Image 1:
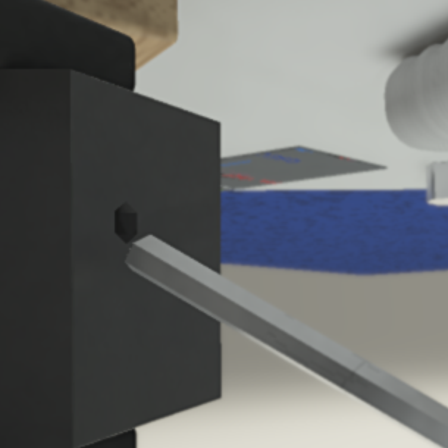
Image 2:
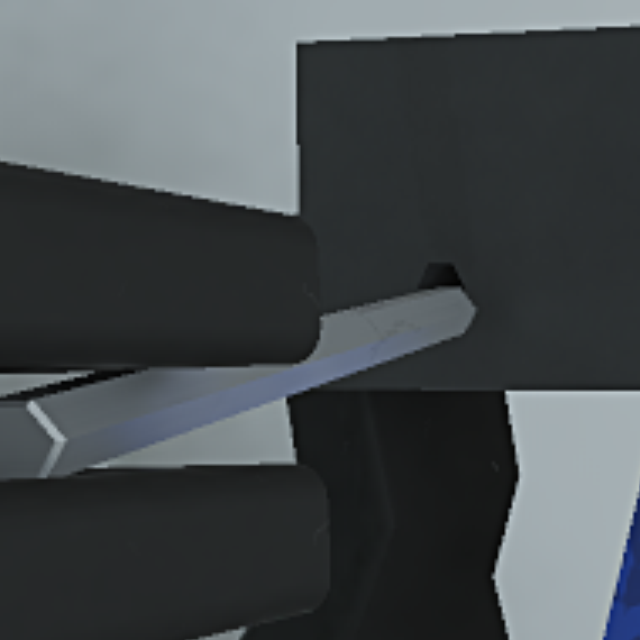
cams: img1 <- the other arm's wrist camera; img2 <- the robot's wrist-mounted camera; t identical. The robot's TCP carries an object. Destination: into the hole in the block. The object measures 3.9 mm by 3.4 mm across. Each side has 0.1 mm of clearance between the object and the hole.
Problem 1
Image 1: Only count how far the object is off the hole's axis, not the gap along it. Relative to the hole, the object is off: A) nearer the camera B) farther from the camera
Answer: A
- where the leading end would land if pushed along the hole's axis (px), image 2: x=472, y=311
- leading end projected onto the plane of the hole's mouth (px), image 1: x=114, y=251
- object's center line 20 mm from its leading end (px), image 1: x=313, y=352
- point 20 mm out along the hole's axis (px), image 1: x=329, y=223
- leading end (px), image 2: x=448, y=310
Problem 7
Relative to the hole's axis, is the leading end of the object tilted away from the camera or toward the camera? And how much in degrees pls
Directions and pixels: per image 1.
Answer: 8° away
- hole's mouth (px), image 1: x=126, y=222
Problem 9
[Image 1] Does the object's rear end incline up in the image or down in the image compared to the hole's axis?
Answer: down
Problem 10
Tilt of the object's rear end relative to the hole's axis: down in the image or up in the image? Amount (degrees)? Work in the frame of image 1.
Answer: 28° down
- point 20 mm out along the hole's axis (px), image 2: x=213, y=274
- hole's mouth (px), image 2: x=440, y=287
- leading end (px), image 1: x=139, y=251
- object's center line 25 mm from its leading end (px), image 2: x=346, y=341
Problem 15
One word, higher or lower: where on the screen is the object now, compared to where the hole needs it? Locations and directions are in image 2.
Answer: lower
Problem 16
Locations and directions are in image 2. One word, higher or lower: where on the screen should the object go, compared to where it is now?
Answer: higher
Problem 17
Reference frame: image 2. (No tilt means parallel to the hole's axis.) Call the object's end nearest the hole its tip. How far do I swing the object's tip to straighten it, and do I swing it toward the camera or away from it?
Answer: 29°, toward the camera
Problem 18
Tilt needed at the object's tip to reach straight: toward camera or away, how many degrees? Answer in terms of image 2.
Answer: Toward, 29°
